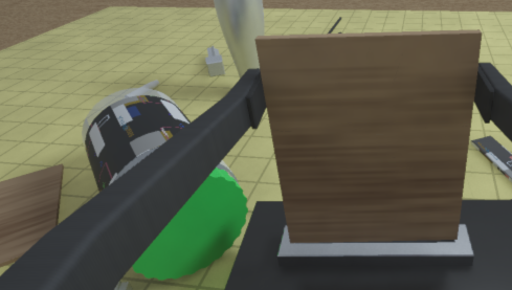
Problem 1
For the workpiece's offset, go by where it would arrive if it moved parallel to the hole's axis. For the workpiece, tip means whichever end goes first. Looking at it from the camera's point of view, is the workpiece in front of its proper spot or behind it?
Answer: front
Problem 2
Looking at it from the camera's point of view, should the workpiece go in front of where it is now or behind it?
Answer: behind
